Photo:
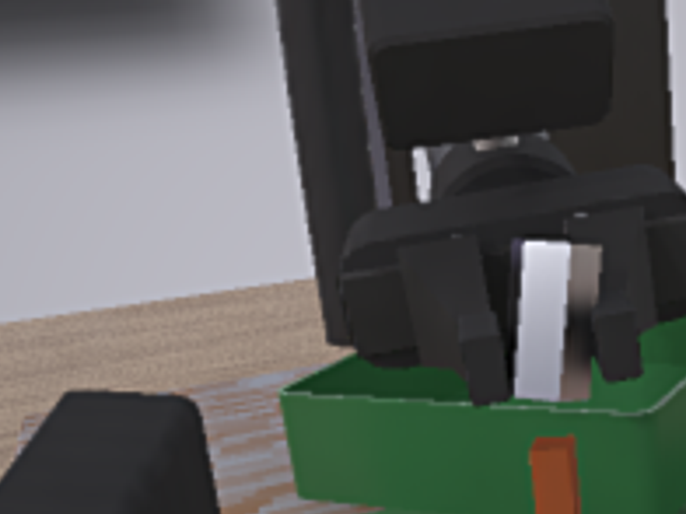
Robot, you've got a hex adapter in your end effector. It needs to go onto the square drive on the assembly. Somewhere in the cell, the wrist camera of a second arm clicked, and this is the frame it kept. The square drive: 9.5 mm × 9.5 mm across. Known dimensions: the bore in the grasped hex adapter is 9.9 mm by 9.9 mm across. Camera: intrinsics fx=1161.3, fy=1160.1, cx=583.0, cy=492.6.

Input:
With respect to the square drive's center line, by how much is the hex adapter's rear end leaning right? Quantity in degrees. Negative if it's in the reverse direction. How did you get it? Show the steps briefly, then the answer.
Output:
Bottom at [545, 395]
30 mm back along its center line: [554, 265]
If it were straight, that would be at [533, 267]
The difference has a component of 22.0 px right
At about 4.43 px/mm, that's 22.0 / 4.43 = 5.0 mm
Its rear end leans asin(5.0 / 30) = 10° that way, so its bottom points left
So: 10
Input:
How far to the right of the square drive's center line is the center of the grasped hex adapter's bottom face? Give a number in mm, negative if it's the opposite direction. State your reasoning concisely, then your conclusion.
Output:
Bottom at [545, 395], square drive at [552, 443]
Gap along the axis ≈ 11.4 mm
Pushed straight on, it lands at [549, 441]
Its miss has a component of 2.3 px left
Scale that way ≈ 4.23 px/mm
Offset = 2.3 / 4.23 = 0.5 mm
So: -0.5
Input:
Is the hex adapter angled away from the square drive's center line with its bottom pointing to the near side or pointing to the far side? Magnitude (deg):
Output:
9° to the near side
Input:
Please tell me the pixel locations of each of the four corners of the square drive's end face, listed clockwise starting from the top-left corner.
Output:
[536, 437], [575, 435], [569, 449], [529, 450]
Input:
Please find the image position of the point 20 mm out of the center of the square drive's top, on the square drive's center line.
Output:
[544, 361]
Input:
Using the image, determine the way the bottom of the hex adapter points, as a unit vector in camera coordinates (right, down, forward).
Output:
[-0.08, 0.97, 0.21]
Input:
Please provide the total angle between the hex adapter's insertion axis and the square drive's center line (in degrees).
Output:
13
